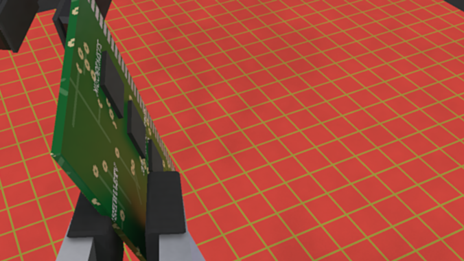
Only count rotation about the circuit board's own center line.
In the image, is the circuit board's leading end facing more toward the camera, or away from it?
Away
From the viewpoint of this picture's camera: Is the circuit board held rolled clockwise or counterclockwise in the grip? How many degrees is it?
16° counterclockwise
